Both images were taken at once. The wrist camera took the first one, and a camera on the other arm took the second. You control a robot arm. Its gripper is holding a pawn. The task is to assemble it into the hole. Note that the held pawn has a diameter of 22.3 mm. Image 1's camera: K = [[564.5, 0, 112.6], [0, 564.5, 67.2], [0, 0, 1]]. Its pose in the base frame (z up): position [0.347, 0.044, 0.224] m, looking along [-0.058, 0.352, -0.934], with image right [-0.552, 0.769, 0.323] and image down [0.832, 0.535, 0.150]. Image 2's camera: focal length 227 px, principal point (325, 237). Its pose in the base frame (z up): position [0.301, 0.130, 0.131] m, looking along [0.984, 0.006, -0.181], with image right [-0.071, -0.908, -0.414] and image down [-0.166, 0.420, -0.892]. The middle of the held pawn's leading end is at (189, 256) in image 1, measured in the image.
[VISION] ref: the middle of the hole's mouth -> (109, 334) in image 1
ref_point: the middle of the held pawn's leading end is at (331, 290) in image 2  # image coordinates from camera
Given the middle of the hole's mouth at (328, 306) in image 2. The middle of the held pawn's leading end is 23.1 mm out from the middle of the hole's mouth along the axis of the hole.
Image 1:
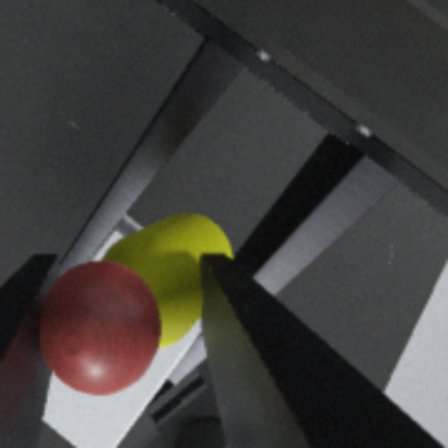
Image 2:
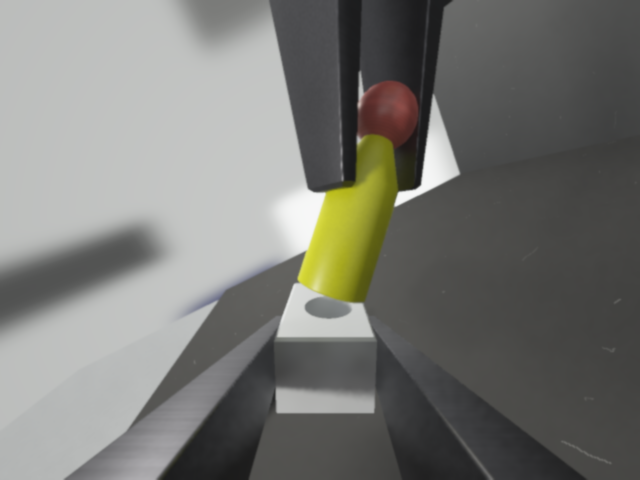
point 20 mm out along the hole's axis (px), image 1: (106, 364)
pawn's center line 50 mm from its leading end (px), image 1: (118, 310)
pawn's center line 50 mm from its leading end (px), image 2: (377, 142)
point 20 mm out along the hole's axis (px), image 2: (328, 266)
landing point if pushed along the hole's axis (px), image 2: (330, 355)
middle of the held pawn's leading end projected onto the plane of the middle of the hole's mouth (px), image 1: (180, 237)

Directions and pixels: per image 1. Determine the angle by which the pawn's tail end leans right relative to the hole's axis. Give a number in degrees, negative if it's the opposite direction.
-20

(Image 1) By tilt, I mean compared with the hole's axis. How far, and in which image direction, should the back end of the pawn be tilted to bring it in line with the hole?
20° to the right

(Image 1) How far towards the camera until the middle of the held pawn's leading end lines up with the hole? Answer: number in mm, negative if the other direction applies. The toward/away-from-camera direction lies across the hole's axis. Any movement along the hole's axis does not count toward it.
-25.8

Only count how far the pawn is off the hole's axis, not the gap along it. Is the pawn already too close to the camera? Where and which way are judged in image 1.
Yes

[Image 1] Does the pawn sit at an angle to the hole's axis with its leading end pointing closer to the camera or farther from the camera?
farther

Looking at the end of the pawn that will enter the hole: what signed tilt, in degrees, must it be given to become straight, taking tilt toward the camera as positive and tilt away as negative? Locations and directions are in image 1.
5°

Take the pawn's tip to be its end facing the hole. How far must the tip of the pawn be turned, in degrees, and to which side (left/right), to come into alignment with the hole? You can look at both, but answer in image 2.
17 degrees, right

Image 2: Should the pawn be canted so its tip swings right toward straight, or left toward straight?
Right
